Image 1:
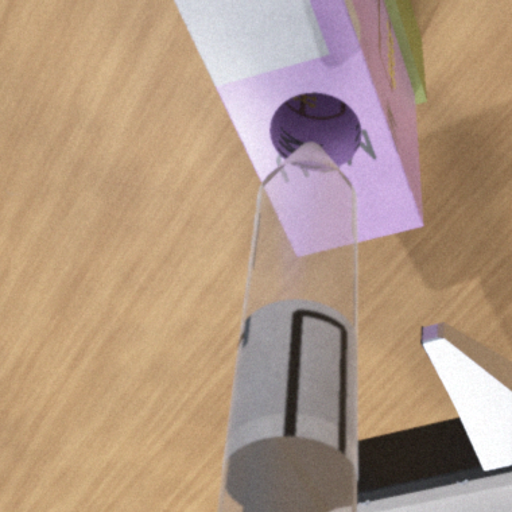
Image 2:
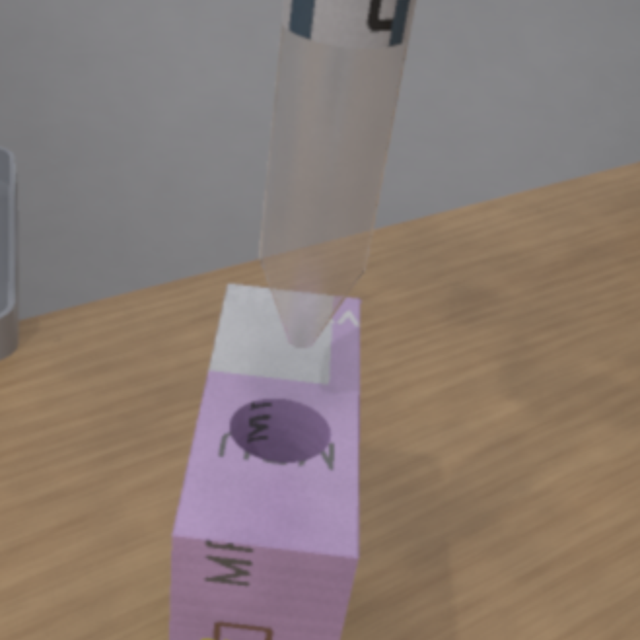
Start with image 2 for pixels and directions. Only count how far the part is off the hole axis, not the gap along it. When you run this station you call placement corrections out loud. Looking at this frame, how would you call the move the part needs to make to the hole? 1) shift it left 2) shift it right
1

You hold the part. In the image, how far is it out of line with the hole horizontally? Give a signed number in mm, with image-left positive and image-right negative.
-1.9 mm

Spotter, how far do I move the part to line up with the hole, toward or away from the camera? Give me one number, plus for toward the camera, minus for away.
+6.6 mm
